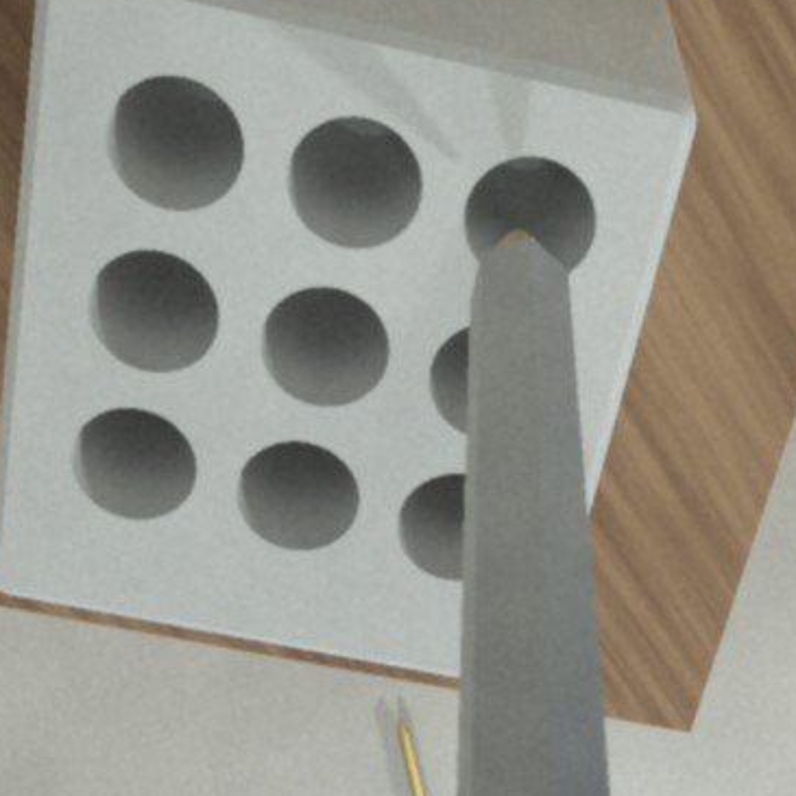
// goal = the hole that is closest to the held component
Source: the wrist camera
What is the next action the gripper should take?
It's lined up and straight, so guide it straight in.
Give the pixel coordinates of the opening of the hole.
(529, 222)
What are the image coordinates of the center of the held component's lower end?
(517, 231)
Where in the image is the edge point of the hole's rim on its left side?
(463, 224)
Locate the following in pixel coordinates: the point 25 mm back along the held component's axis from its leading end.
(520, 321)
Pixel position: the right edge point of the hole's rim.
(596, 220)
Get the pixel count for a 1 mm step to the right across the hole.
9.0
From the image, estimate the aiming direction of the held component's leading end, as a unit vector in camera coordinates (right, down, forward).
[-0.02, -0.57, 0.82]
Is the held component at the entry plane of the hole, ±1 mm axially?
no
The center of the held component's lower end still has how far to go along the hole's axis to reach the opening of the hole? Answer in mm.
4.7 mm
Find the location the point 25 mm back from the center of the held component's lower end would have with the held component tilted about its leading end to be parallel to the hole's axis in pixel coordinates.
(519, 321)
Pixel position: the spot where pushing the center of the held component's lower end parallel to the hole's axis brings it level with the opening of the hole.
(517, 216)
